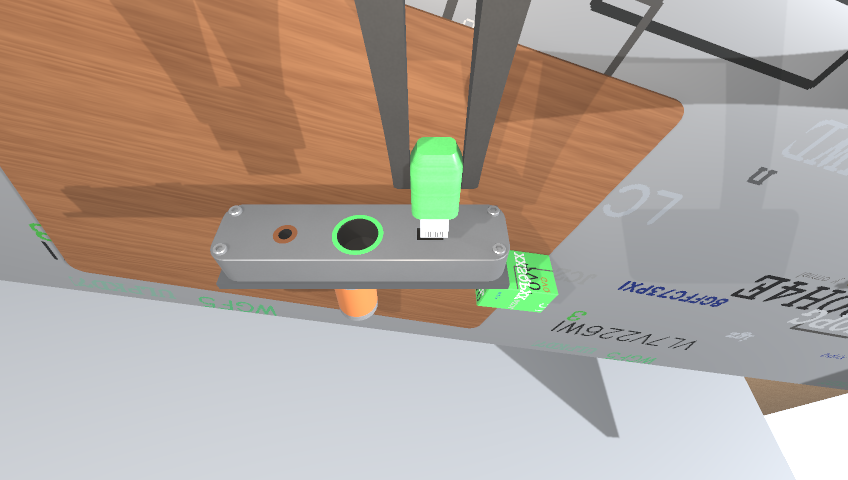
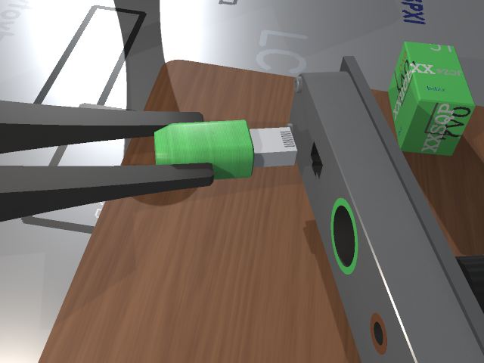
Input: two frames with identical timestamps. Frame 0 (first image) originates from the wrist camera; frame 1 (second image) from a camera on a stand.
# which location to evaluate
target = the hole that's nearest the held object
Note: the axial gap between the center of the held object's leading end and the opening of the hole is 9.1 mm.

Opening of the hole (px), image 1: (430, 234)
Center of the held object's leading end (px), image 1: (434, 231)
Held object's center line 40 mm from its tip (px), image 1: (436, 158)
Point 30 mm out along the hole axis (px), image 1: (431, 186)
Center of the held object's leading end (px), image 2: (292, 145)
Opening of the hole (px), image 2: (316, 160)
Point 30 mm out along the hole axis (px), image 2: (230, 165)
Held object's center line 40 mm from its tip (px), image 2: (173, 152)
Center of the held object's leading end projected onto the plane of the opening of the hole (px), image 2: (318, 144)
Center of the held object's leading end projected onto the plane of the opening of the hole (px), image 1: (433, 244)
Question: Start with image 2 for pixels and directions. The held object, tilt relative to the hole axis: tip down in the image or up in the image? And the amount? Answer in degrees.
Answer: 0°
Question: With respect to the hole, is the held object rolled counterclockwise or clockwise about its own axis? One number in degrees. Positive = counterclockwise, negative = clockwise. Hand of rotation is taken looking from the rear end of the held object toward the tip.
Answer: 0
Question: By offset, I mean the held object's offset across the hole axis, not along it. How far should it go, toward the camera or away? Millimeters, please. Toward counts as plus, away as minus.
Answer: -3.2 mm
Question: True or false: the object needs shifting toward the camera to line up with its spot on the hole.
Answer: False
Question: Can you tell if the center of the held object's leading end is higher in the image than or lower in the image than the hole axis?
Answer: Higher
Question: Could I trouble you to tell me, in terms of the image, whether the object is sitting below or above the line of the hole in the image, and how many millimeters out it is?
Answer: Above, 5.3 mm
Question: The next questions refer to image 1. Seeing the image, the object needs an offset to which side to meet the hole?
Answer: The left
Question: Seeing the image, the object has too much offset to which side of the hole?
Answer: The right
